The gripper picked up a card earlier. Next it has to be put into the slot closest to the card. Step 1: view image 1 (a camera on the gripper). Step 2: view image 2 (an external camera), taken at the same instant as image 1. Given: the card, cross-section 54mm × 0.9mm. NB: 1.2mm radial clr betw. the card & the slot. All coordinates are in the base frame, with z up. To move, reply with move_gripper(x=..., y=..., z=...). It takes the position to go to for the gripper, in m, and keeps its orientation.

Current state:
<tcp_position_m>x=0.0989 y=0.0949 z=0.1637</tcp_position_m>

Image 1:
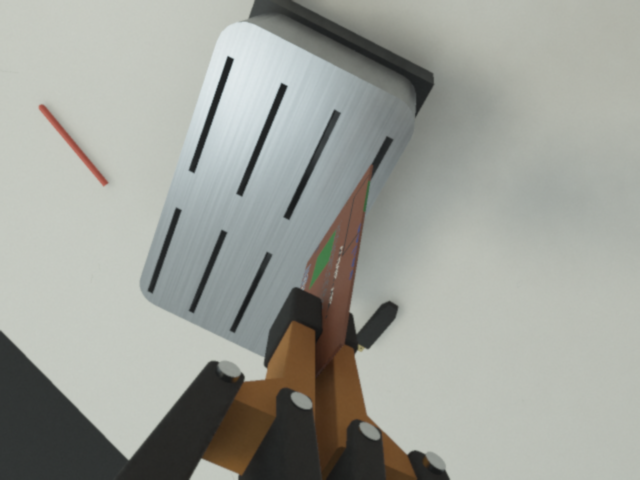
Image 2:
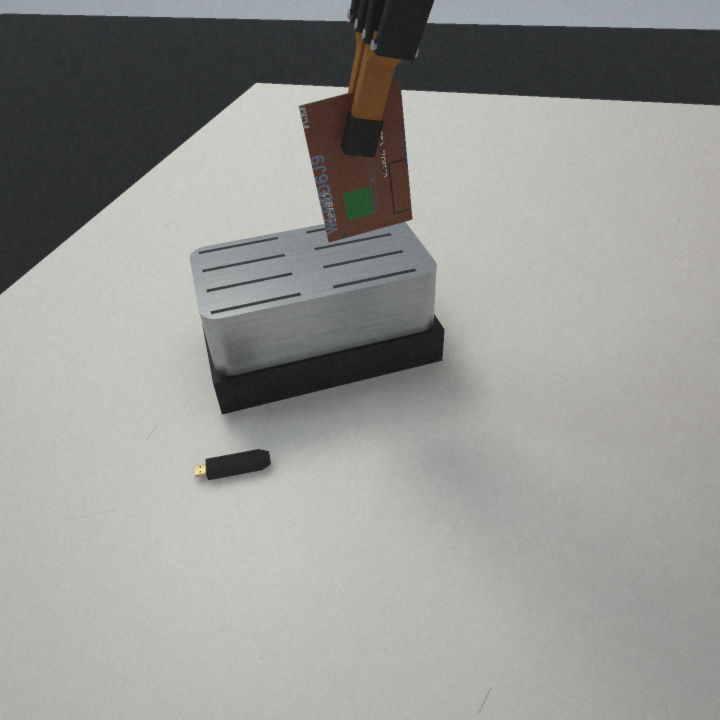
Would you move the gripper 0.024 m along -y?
move_gripper(x=0.0989, y=0.0709, z=0.1637)
